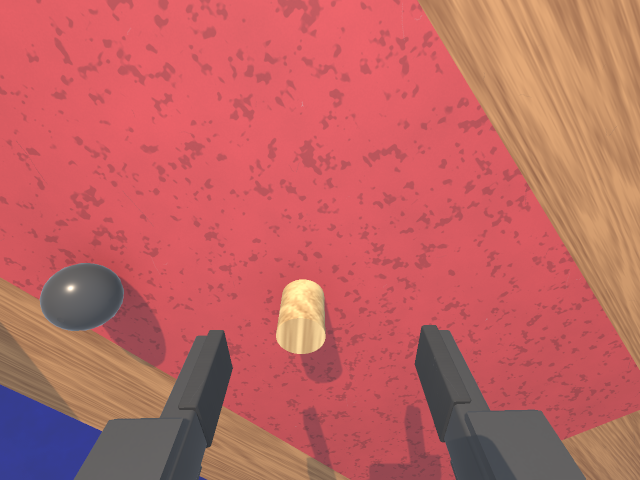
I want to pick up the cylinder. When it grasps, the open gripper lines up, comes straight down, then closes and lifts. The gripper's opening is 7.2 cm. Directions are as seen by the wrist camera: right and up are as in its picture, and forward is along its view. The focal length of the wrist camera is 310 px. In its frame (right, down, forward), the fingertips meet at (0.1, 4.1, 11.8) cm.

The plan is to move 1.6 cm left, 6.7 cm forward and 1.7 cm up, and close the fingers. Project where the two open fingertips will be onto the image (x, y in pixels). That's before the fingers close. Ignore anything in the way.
(235, 282) and (356, 279)

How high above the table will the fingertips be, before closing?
1.4 cm

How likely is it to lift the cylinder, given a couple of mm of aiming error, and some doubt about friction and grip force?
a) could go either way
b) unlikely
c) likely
b
